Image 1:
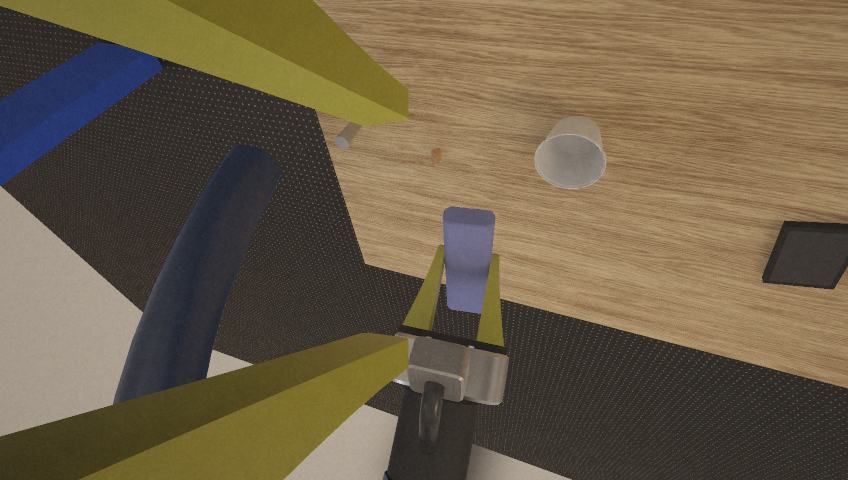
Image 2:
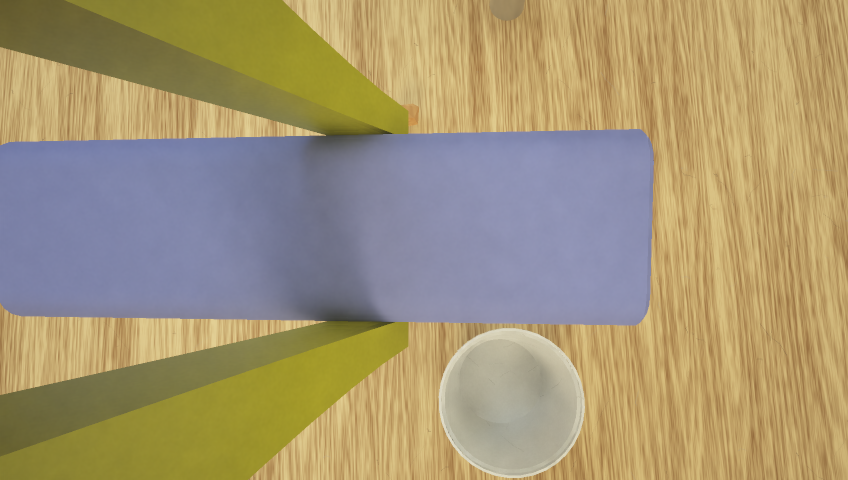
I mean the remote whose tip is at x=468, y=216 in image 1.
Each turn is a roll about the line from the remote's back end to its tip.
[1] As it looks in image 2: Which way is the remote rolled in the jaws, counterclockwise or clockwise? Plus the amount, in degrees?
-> clockwise, 4°
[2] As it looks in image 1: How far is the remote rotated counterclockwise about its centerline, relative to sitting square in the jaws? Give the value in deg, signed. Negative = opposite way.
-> 4
